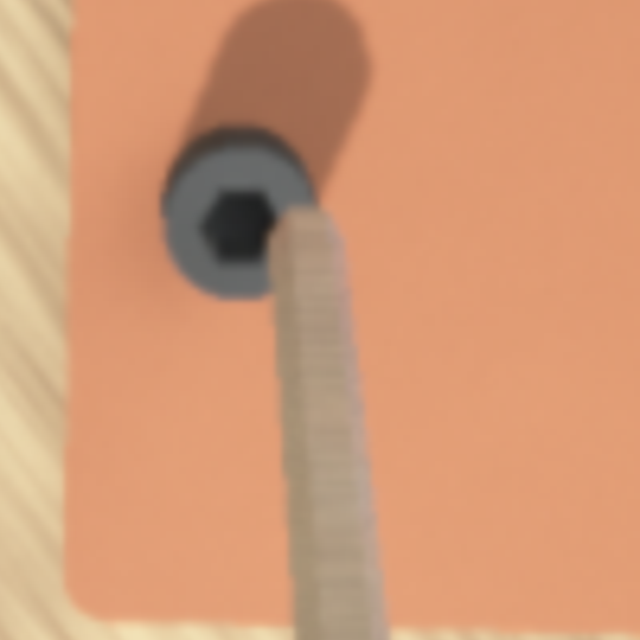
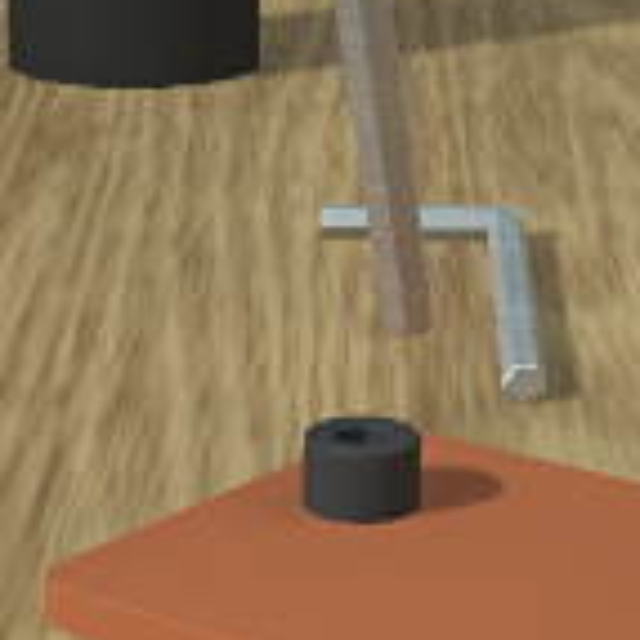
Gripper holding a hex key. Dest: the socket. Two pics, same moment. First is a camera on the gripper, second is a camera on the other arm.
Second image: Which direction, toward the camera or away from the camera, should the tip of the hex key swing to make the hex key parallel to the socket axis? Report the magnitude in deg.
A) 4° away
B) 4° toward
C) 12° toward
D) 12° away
C
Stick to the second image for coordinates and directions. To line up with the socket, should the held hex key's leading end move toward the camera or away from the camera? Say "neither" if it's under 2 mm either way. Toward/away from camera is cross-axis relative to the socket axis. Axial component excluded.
neither
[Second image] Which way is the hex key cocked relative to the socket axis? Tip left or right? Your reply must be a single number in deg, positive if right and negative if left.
9
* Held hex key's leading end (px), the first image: [306, 236]
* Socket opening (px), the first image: [241, 225]
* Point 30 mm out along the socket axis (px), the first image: [263, 331]
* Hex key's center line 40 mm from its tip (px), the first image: [335, 563]
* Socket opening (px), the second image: [362, 433]
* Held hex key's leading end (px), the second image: [409, 326]
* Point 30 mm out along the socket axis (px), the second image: [370, 146]
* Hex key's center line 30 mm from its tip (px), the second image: [369, 48]
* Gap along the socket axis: 11.8 mm
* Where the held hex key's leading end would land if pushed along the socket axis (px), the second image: [405, 436]
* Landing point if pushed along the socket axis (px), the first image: [295, 199]
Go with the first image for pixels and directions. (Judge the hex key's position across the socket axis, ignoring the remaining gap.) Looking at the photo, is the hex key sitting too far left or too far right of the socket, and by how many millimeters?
Too far right, 4.2 mm
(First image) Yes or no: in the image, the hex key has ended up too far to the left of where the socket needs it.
No
